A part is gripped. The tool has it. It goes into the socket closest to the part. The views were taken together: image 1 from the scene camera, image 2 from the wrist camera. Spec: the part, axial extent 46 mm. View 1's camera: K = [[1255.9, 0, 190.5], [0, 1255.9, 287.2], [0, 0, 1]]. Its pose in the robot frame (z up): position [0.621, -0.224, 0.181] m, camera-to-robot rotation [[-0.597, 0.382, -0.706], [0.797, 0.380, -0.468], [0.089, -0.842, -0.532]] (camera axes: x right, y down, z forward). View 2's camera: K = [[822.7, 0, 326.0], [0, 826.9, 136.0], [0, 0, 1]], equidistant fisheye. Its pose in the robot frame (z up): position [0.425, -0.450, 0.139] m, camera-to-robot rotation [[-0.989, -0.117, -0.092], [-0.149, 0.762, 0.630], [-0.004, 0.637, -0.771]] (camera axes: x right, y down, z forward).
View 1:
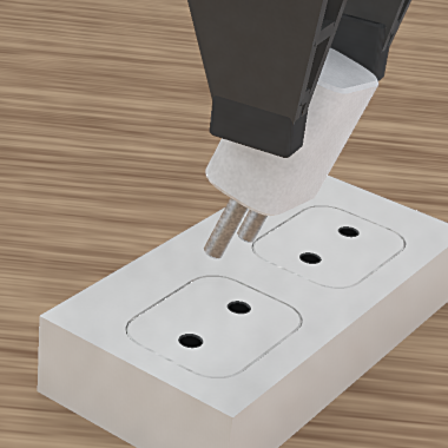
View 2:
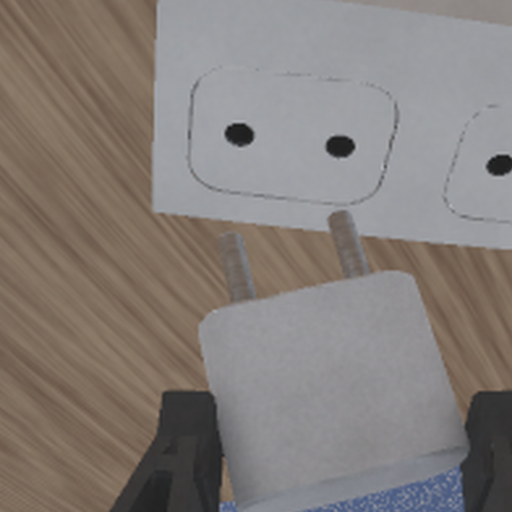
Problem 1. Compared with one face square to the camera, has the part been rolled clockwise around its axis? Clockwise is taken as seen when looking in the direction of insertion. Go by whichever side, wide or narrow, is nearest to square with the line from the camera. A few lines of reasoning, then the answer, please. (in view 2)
Across its tip, its midline runs from (216, 239) to (350, 212)
Square to the camera, that would run from (218, 243) to (350, 208)
So it's rolled about 7° clockwise
Answer: yes

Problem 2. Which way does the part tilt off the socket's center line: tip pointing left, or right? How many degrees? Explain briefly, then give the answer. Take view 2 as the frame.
Tip at (284, 226)
30 mm back along its center line: (329, 392)
If it were straight, that would be at (276, 374)
The difference has a component of 55.3 px right
At about 6.74 px/mm, that's 55.3 / 6.74 = 8.2 mm
Its back end leans asin(8.2 / 30) = 16° that way, so its tip points left
Answer: left, 16 deg

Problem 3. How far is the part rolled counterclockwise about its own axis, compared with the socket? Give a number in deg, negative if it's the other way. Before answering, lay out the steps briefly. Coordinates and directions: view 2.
Across its tip, its midline runs from (216, 239) to (350, 212)
Matched to the socket, that would run from (216, 234) to (349, 217)
So it's rolled about 8° counterclockwise
Answer: 8

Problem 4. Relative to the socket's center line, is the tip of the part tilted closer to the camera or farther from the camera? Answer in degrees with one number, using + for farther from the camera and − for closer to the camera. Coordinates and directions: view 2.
-15

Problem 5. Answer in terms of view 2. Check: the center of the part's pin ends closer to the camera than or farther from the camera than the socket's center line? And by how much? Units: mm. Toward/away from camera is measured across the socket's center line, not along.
farther, 1.0 mm
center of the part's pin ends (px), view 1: (228, 246)
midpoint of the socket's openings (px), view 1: (215, 323)
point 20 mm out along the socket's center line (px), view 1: (224, 248)
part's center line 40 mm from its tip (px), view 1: (314, 87)
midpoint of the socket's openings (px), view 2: (290, 140)
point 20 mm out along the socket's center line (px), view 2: (285, 217)
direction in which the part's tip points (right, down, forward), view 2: [-0.25, -0.80, 0.55]
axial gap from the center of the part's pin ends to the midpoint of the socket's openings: 21.1 mm
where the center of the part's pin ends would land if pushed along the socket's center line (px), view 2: (289, 144)
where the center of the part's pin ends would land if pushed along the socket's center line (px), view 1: (218, 325)
